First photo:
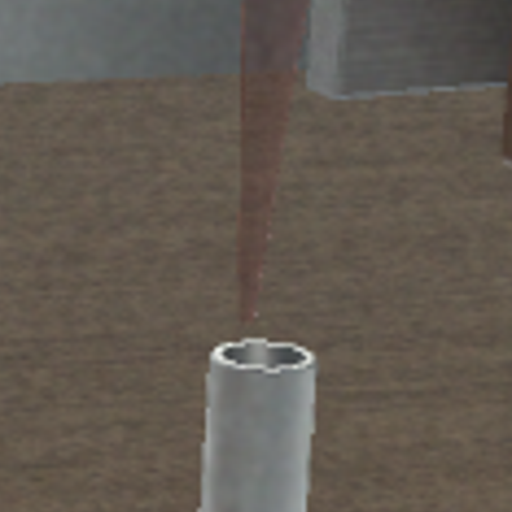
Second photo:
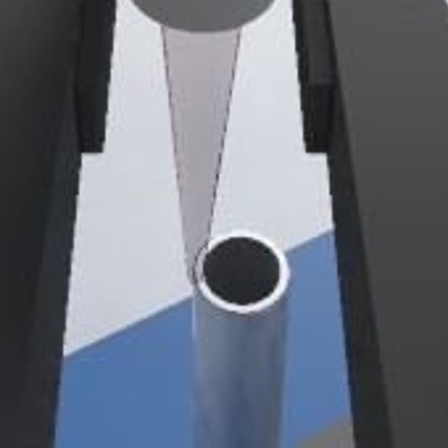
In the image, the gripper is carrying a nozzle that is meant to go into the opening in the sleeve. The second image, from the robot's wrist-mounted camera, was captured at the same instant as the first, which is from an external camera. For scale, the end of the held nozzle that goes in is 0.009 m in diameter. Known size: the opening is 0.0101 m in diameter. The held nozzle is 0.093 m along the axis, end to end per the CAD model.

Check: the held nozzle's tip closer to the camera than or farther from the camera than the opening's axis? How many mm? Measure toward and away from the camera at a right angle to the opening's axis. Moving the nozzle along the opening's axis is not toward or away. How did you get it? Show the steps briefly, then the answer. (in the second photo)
The second photo: lower end at (195, 278), opening at (241, 269)
The first photo: lower end at (246, 321), opening at (263, 355)
Let g be the gap along the axis, d the offset away from the second photo's camera, and s the offset to the right in the second photo
s ≈ -5.8 mm
In the second photo it looks -1.3 mm out along the axis: 0.57 g + 0.82 d + 0.03 s = -1.3
In the first photo it looks 3.9 mm out along the axis: 0.96 g + 0.25 d + 0.14 s = 3.9
Solving: g = 6.4 mm, d = -5.8 mm
Answer: Closer, 5.8 mm

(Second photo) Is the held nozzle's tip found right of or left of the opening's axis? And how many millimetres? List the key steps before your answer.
Lower end at (195, 278), opening at (241, 269)
Gap along the axis ≈ 6.4 mm
Pushed straight in, it lands at (195, 310)
Its miss has a component of 45.8 px left
Scale that way ≈ 7.9 px/mm
Offset = 45.8 / 7.9 = 5.8 mm
Answer: Left, 5.8 mm

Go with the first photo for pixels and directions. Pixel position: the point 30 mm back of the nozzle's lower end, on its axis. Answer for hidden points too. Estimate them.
(268, 70)

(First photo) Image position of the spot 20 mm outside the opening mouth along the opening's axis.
(274, 193)

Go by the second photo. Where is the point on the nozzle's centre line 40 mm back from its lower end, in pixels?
(200, 44)

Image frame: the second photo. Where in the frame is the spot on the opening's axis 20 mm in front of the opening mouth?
(244, 167)

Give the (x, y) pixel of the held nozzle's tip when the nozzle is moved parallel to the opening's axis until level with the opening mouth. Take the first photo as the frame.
(242, 373)

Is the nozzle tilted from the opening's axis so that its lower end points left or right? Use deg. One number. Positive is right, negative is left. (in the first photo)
-1

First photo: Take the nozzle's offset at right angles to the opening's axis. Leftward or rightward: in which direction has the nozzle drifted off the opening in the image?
Leftward
